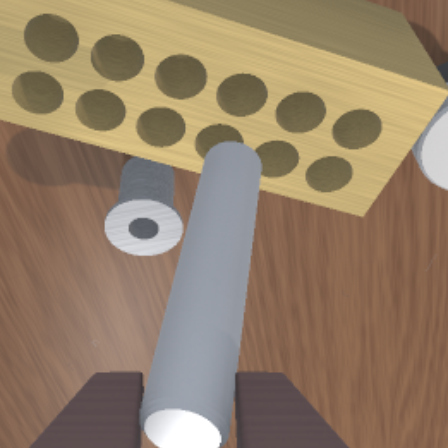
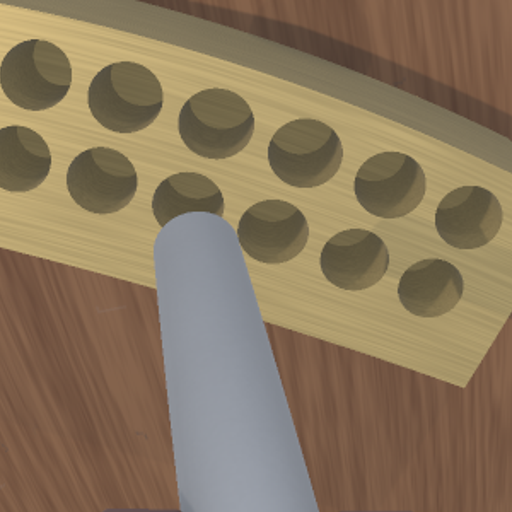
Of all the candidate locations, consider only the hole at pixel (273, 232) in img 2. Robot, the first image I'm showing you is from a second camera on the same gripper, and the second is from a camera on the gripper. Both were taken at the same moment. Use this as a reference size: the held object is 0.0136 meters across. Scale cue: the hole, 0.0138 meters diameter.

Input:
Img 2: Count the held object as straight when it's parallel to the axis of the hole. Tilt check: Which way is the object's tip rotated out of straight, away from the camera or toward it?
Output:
The tip is rotated 3° toward the camera.

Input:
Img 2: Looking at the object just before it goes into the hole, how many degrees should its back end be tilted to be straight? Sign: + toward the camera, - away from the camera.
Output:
+3°

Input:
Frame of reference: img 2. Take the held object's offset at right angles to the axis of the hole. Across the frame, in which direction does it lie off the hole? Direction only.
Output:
left

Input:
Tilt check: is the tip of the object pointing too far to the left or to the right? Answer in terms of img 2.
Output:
left

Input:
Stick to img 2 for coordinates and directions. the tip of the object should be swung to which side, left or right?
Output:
right

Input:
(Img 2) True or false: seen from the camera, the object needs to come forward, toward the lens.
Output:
False

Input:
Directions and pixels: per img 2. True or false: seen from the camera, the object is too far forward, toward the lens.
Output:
True

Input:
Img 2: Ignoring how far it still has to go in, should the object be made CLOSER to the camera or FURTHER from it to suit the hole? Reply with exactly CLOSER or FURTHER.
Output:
FURTHER
